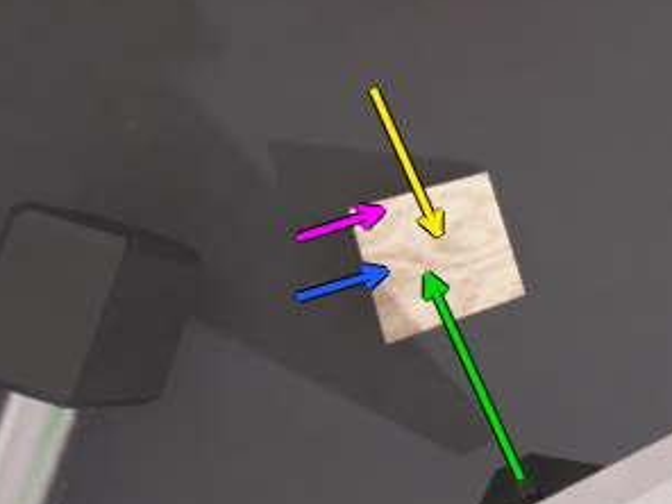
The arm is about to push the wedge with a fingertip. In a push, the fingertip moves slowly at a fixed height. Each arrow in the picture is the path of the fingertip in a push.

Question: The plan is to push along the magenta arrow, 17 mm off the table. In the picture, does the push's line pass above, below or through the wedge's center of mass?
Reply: Above it

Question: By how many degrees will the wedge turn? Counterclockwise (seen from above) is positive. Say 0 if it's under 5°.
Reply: -23
